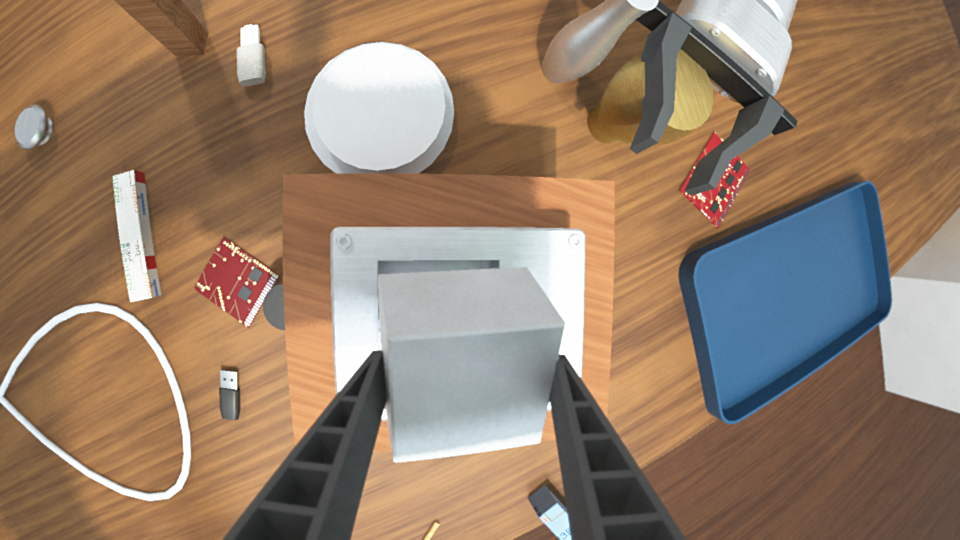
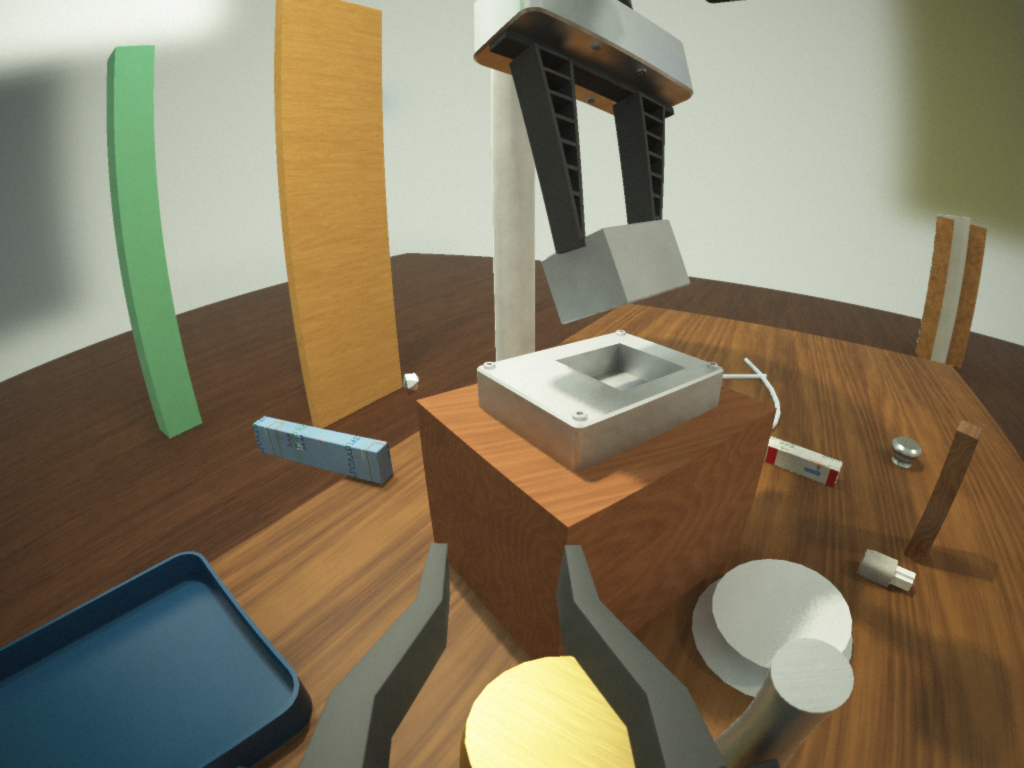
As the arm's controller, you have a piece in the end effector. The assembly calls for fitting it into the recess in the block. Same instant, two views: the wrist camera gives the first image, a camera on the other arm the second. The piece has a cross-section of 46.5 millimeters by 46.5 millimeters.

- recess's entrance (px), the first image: [439, 321]
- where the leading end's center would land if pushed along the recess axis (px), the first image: [440, 317]
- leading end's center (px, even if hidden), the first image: [450, 332]
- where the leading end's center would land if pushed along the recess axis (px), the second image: [622, 365]
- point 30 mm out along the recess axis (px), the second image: [624, 305]
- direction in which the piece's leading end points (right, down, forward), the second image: [0.31, 0.95, 0.09]
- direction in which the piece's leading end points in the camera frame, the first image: [-0.26, -0.47, 0.84]
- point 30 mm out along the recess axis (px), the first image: [449, 335]
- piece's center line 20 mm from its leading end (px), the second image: [613, 264]
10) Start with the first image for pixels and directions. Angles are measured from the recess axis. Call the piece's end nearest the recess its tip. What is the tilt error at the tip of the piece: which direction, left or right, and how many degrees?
Left, 5°
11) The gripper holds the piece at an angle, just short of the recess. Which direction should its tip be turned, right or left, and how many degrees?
Right, 5 degrees
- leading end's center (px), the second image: [626, 304]
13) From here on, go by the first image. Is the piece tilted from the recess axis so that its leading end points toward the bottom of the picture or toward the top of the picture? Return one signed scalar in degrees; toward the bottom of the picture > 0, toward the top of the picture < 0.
-24
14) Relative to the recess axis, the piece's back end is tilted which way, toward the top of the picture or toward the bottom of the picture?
down
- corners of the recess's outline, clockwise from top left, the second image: [554, 360], [619, 343], [686, 368], [622, 391]
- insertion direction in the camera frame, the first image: [-0.20, -0.07, 0.98]
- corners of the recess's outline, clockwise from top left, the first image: [377, 260], [499, 259], [498, 377], [380, 381]
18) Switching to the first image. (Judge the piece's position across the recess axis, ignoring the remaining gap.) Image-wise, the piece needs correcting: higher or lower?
Lower
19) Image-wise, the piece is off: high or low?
High
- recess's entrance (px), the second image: [621, 364]
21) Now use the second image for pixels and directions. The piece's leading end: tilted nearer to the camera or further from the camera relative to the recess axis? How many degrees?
13 deg nearer
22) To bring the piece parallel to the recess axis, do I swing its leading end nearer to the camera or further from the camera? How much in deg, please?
13 deg further
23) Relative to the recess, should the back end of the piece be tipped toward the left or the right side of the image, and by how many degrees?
Toward the right side, 21 degrees
